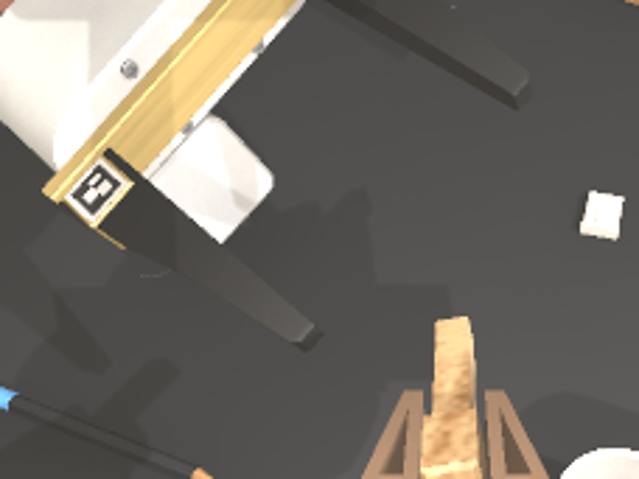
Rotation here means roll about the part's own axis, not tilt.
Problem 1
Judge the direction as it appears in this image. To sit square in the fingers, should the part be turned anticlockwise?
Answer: No
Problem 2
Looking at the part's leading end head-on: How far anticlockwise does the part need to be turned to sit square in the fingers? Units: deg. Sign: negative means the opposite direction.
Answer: 11
